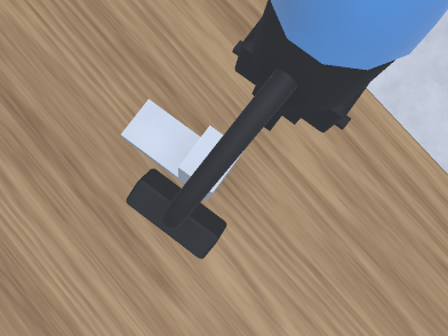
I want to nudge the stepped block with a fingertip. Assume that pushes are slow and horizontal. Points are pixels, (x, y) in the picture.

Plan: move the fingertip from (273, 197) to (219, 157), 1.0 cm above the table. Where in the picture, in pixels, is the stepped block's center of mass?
(194, 158)

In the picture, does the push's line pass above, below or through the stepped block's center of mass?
Above it

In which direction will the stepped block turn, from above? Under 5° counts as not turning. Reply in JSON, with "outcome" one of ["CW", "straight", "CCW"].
{"outcome": "CCW"}
